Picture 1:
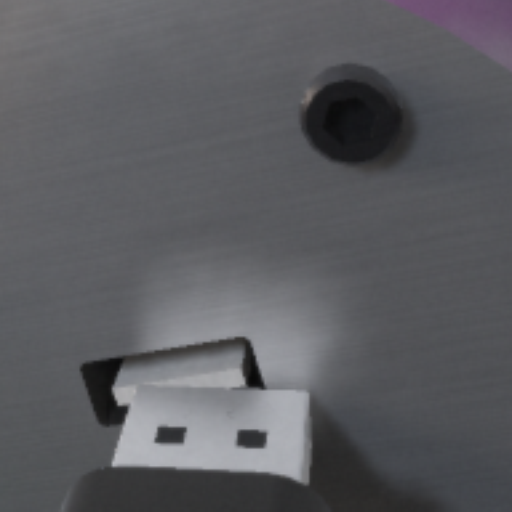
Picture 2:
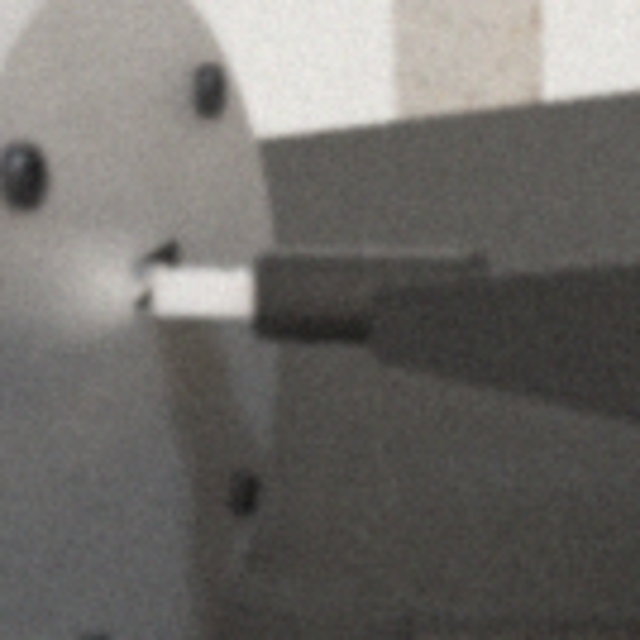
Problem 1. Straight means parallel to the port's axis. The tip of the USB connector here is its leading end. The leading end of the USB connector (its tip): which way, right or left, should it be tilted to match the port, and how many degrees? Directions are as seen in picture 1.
Right, 2.1°
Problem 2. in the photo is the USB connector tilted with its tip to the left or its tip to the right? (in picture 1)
left
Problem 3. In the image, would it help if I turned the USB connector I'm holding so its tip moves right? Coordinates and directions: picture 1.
Yes
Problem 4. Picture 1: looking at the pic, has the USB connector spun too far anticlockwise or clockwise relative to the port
clockwise
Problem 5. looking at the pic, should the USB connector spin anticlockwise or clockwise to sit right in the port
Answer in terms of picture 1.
anticlockwise
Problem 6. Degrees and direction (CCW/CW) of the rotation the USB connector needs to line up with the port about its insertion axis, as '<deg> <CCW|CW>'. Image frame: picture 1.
13.4 CCW
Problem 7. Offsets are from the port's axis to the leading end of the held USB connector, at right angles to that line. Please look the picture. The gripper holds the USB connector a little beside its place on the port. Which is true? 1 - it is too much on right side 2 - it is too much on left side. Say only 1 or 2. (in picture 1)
1
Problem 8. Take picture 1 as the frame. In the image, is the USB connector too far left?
No
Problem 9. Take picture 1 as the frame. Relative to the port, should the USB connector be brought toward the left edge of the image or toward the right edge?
It should be brought toward the left edge.
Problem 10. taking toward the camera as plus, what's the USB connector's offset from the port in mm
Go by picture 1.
-0.8 mm
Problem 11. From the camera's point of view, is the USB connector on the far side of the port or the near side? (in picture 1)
The far side
